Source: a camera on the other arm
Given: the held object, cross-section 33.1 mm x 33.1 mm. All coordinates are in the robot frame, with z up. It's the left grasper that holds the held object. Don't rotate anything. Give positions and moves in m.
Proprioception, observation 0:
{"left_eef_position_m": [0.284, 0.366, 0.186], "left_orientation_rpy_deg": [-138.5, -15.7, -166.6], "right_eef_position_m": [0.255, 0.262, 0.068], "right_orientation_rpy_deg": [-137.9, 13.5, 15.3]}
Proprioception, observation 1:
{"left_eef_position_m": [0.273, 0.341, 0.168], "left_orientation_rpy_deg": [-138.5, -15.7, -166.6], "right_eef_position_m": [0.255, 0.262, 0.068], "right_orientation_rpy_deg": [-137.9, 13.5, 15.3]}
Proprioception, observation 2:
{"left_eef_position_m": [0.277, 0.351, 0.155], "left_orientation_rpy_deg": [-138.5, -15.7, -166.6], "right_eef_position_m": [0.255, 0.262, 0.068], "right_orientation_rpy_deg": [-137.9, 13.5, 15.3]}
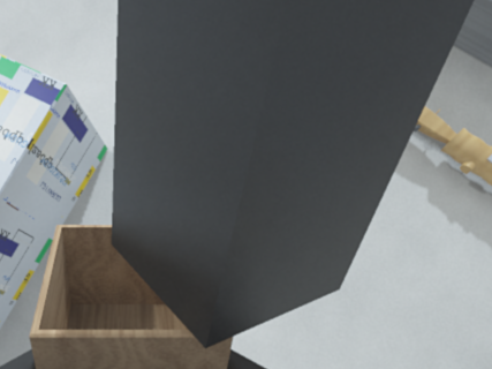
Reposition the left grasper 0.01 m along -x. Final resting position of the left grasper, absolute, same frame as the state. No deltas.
[0.267, 0.351, 0.155]
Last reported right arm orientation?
[-137.9, 13.5, 15.3]
